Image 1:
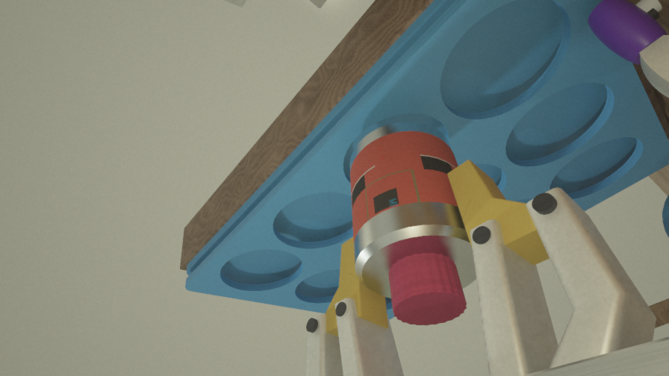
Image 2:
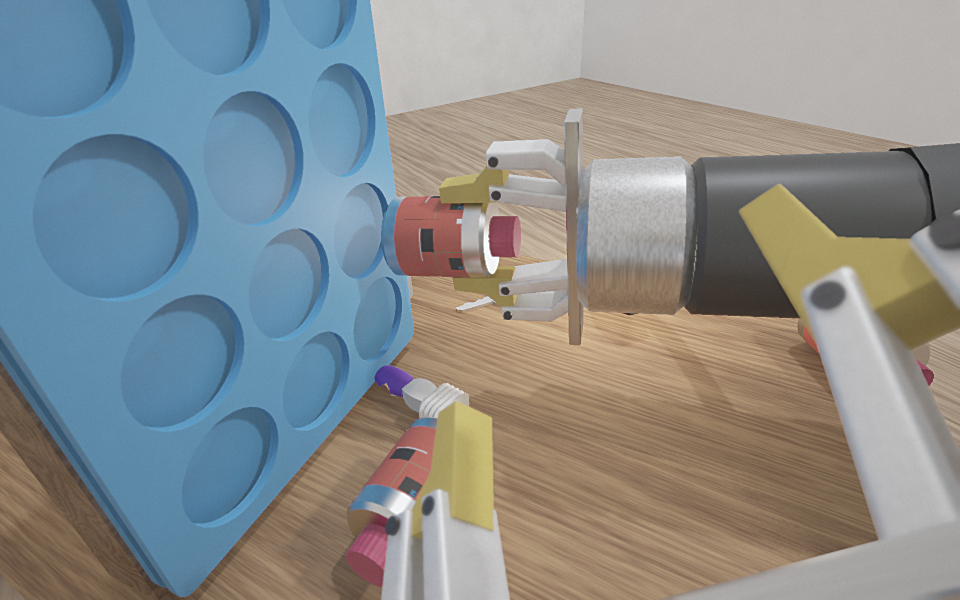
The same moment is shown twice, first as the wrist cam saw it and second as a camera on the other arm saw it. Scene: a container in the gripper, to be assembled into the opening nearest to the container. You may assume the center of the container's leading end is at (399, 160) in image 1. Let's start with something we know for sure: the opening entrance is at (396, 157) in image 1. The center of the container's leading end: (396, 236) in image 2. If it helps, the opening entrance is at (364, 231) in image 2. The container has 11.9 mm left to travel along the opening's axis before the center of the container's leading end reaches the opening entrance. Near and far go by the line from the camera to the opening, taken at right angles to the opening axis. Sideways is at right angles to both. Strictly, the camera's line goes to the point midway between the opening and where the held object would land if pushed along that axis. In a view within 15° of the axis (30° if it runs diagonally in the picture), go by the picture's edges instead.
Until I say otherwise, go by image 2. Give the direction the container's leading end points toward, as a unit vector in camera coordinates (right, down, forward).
[-0.97, -0.03, 0.26]
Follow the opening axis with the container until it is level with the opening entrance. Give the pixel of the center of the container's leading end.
(376, 233)
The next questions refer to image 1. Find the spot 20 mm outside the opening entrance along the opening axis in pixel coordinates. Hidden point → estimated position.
(410, 191)
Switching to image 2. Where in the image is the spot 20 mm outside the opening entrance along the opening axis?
(398, 237)
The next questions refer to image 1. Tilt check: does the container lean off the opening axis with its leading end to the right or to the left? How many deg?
8 degrees right
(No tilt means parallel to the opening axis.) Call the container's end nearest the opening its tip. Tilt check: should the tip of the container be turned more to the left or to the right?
left
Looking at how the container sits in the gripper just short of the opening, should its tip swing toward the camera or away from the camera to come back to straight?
Its tip should swing 8° toward the camera.
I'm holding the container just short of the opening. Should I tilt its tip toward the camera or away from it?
Toward the camera.
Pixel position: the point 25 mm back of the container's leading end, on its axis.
(408, 207)
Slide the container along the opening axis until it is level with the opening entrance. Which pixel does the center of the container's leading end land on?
(391, 140)
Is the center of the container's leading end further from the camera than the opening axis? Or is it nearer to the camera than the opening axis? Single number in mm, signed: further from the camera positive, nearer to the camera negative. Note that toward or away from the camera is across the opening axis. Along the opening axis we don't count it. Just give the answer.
-11
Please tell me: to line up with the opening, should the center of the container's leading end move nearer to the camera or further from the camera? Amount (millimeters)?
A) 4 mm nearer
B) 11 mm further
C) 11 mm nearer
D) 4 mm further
B
